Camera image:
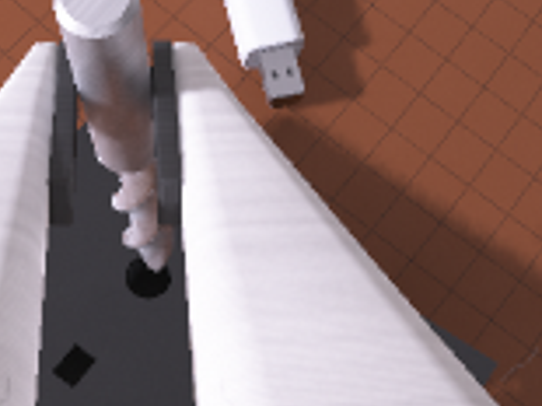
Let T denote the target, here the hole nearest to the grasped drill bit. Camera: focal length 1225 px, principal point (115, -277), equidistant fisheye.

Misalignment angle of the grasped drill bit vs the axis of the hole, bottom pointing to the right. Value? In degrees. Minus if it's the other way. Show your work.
Bottom at (150, 248)
50 mm back along its center line: (130, 157)
If it were straight, that would be at (161, 155)
The difference has a component of 30.9 px to the left
At about 7.46 px/mm, that's 30.9 / 7.46 = 4.1 mm
Its top leans asin(4.1 / 50) = 5° that way, so its bottom points to the right
So: 5
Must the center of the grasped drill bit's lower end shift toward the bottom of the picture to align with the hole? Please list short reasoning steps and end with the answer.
Bottom at (150, 248), hole at (148, 276)
Gap along the axis ≈ 31.3 mm
Pushed straight in, it lands at (145, 288)
Its miss has a component of 11.3 px toward the bottom of the picture
Scale that way ≈ 4.85 px/mm
Offset = 11.3 / 4.85 = 2.3 mm
So: no
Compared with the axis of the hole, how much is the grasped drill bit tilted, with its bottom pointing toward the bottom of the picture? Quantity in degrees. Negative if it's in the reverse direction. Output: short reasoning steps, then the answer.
Bottom at (150, 248)
50 mm back along its center line: (130, 157)
If it were straight, that would be at (161, 155)
The difference has a component of 0.9 px toward the bottom of the picture
At about 6.92 px/mm, that's 0.9 / 6.92 = 0.1 mm
Its top leans asin(0.1 / 50) = 0° that way
So: 0
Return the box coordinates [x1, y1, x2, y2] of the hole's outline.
[125, 255, 171, 298]
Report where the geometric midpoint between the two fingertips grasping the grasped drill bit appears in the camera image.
(115, 60)
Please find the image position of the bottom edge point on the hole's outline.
(148, 298)
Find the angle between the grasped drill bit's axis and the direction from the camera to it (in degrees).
15 degrees
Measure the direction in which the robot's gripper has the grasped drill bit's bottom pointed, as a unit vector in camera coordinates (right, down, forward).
[0.08, 0.63, 0.77]
